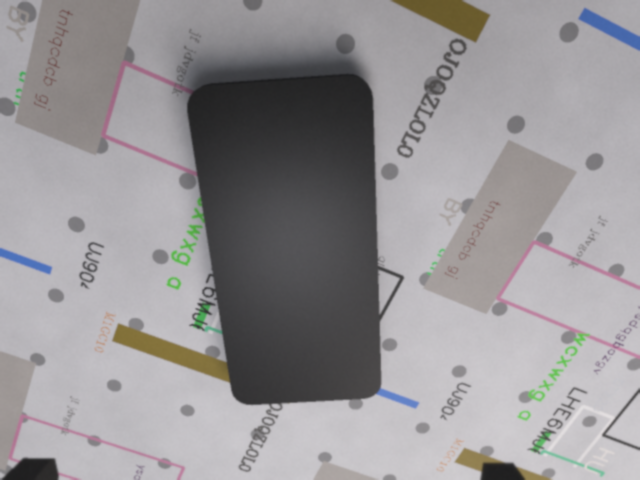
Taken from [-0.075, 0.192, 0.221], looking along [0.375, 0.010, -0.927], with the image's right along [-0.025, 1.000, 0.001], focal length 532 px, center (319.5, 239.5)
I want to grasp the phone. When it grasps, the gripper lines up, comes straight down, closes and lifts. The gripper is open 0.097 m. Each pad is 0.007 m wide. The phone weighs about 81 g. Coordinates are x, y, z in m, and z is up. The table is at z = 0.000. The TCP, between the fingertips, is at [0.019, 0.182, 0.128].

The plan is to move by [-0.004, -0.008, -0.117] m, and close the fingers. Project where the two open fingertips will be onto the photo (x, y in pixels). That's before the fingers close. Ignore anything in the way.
[160, 248] and [387, 251]

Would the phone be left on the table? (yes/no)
yes
